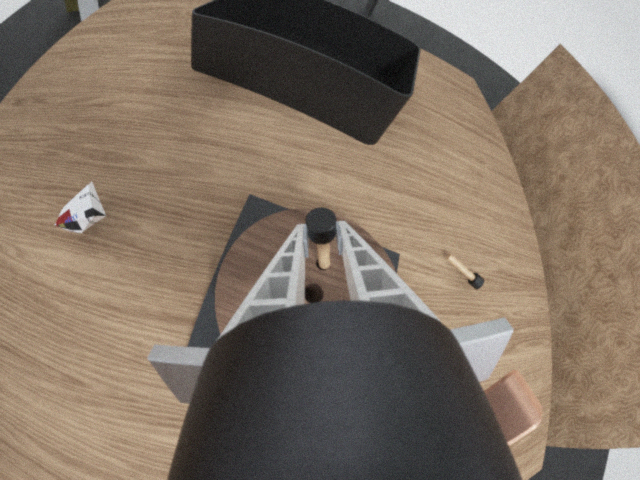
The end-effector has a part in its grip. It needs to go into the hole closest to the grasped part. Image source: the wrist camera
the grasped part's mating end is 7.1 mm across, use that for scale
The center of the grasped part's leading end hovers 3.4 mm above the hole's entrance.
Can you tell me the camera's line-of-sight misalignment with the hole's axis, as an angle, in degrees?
24.6°
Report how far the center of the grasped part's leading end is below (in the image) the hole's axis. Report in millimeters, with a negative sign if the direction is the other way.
0.9
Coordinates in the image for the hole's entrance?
(322, 263)
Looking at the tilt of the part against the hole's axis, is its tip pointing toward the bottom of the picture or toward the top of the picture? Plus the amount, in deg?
Down, 6.8°
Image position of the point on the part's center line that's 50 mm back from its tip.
(321, 221)
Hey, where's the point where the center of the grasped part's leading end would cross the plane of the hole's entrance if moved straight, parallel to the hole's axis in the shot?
(322, 265)
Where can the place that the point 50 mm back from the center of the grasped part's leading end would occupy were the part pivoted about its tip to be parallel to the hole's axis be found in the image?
(357, 234)
